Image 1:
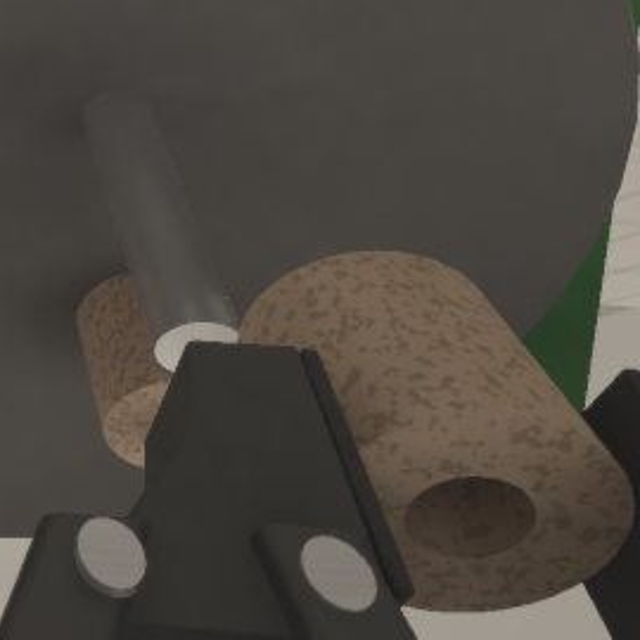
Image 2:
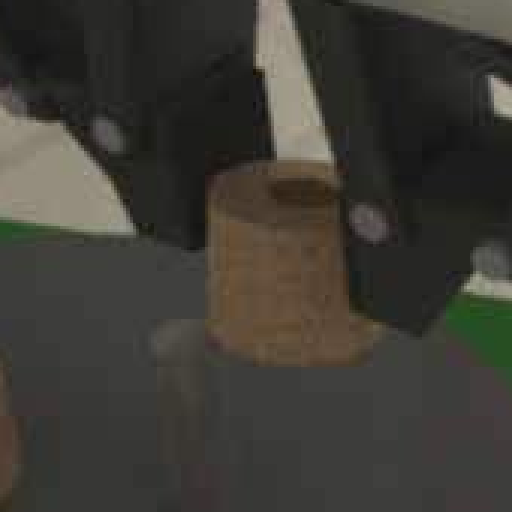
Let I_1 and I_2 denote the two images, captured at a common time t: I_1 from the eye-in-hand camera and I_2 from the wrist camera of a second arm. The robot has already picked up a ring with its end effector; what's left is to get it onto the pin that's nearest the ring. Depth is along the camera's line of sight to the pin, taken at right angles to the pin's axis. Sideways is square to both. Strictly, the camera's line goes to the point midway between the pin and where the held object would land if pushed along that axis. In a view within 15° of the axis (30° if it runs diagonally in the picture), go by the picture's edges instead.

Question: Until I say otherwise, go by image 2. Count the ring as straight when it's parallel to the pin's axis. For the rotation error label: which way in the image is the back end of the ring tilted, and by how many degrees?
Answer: Right, 5°

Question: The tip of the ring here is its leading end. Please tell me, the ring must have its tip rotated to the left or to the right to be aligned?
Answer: To the right.

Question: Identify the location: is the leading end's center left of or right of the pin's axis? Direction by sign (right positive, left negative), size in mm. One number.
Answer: 15

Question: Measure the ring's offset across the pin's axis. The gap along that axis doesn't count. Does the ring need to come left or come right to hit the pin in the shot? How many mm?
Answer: Left, 15 mm

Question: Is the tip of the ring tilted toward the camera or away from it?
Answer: toward

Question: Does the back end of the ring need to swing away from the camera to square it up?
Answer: No

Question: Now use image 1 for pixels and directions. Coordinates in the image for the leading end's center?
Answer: (361, 341)

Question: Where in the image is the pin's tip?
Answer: (199, 349)

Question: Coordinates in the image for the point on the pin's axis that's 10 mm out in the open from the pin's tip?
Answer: (230, 438)

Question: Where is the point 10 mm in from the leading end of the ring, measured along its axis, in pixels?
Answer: (413, 426)

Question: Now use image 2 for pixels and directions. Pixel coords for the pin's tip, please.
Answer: (187, 339)

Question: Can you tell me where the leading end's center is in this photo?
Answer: (298, 321)

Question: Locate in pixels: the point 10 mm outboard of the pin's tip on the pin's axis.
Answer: (179, 279)

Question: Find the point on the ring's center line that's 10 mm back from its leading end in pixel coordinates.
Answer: (300, 255)

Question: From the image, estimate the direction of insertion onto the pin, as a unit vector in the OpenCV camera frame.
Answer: [-0.08, 0.82, 0.57]

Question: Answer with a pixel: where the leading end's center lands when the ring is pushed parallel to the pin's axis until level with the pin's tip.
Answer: (299, 340)

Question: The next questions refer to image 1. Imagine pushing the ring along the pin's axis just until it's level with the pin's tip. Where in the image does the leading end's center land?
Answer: (346, 312)

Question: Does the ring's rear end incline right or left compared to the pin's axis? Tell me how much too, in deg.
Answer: 3° right
